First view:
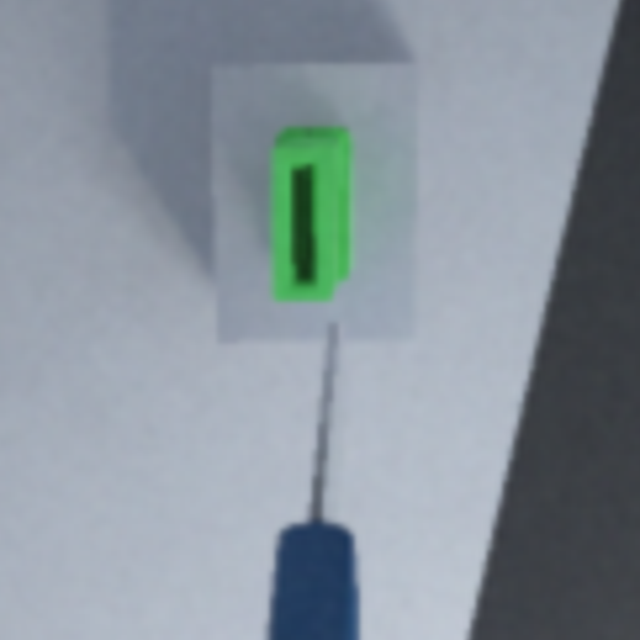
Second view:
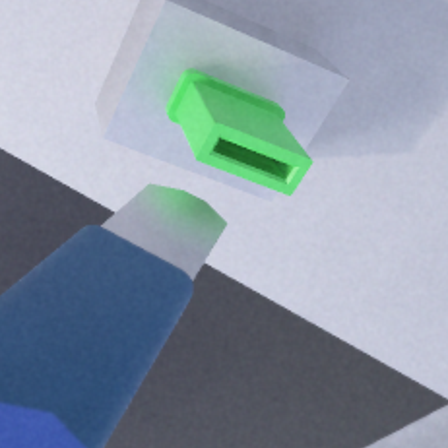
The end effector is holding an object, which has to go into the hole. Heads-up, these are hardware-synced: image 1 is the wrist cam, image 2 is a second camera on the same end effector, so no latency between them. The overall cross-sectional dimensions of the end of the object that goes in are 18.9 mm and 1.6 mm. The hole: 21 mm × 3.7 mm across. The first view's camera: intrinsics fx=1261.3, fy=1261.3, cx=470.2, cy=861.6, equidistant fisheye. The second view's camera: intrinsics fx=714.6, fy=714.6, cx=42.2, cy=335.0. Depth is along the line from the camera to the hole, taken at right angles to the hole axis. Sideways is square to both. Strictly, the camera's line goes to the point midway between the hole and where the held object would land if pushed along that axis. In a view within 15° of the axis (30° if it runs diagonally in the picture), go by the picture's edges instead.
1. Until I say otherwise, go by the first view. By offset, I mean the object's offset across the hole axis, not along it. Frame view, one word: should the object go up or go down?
up
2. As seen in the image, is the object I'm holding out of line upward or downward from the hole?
downward
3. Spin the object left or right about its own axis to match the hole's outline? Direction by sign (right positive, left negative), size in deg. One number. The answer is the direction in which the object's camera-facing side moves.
1.7
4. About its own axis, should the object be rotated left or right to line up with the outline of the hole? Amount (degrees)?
Right, 1.7°
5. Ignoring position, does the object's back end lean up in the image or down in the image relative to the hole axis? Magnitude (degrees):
Down, 25.9°
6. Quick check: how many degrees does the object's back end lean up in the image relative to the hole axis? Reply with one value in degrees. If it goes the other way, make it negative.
-25.9
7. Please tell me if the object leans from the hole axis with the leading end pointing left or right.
Right
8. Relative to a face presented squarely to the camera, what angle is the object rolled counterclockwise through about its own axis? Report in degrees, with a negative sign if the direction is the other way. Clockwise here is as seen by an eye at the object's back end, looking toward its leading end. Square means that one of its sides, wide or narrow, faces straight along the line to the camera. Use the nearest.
7.5
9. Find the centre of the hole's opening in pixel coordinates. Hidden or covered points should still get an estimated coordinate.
x=302, y=224
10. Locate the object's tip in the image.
x=341, y=338
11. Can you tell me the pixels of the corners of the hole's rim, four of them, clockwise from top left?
x=290, y=165, x=312, y=165, x=313, y=283, x=292, y=283
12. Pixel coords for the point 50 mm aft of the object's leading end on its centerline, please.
x=320, y=566
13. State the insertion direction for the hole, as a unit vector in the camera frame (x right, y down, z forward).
[-0.06, -0.59, 0.81]
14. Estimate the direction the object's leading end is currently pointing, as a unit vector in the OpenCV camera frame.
[-0.01, -0.88, 0.47]
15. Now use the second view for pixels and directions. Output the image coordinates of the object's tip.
x=194, y=197
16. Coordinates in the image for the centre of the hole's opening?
x=254, y=160
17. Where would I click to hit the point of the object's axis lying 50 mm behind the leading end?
x=132, y=270
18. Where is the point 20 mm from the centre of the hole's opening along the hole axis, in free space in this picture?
x=277, y=197
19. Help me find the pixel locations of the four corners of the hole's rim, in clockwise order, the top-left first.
x=220, y=138, x=295, y=168, x=286, y=181, x=213, y=152
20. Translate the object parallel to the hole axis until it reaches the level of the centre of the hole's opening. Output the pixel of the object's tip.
x=180, y=163
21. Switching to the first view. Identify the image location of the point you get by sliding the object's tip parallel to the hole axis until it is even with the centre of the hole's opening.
x=345, y=316
